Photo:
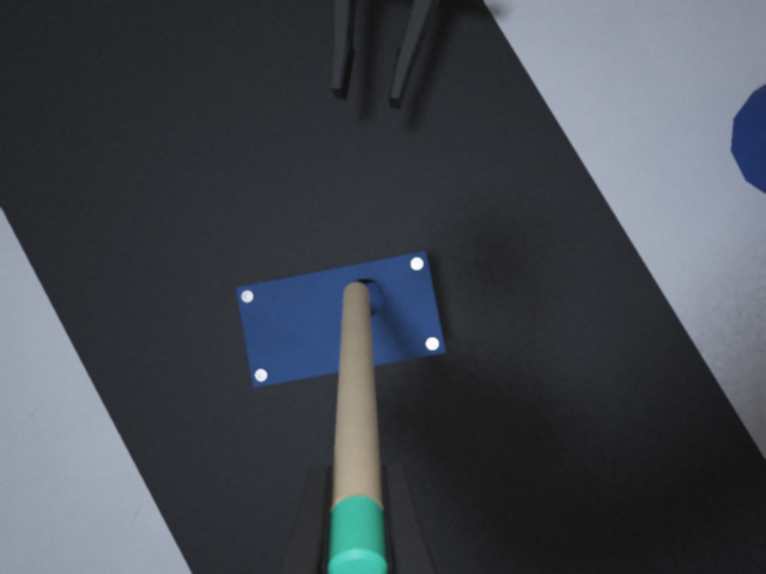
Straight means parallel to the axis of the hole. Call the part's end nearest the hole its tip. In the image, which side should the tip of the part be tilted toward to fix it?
Right
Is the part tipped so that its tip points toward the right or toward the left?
Its tip points toward the left.
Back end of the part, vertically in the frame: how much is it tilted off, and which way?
25°, down
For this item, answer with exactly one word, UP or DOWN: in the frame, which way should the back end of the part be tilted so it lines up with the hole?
UP
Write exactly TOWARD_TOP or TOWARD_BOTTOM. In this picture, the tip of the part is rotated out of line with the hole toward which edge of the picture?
TOWARD_TOP
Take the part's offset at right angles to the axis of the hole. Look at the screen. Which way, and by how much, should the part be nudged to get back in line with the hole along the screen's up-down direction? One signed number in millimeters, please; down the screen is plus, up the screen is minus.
+7 mm
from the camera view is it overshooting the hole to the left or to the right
to the left
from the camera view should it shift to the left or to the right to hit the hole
to the right
